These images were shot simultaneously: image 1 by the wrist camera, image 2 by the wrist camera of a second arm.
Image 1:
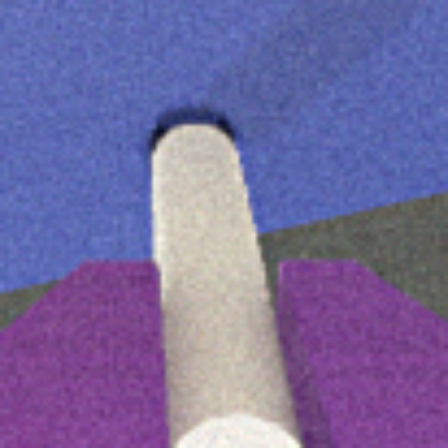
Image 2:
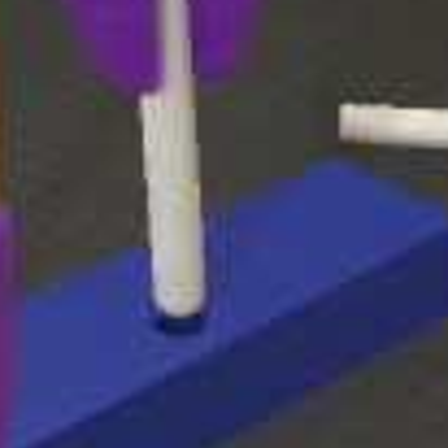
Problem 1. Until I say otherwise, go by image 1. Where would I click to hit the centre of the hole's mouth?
x=193, y=149
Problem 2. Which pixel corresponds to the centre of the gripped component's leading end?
x=193, y=154
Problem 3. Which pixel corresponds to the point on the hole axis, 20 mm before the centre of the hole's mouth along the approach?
x=204, y=229
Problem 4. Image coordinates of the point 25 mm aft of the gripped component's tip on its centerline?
x=206, y=246
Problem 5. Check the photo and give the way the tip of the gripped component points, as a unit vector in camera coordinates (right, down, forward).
[0.00, -0.27, 0.96]
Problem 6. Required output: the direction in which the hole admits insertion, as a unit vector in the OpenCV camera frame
[-0.01, -0.32, 0.95]
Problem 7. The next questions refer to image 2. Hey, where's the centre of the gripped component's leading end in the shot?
x=181, y=313
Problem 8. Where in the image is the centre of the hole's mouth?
x=181, y=320
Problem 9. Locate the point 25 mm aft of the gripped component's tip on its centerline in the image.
x=172, y=174
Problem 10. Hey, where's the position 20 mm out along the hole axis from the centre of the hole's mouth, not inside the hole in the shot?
x=177, y=212
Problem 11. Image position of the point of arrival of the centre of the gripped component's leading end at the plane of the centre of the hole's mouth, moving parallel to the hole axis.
x=181, y=320
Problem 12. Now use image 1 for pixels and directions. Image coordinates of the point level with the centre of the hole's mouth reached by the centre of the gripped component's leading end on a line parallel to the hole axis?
x=193, y=150
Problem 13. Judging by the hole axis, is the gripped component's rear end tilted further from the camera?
No
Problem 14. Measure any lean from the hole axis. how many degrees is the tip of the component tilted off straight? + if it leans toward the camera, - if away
-3°
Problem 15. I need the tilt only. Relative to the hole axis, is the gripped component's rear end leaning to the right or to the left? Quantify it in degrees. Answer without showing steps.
0°
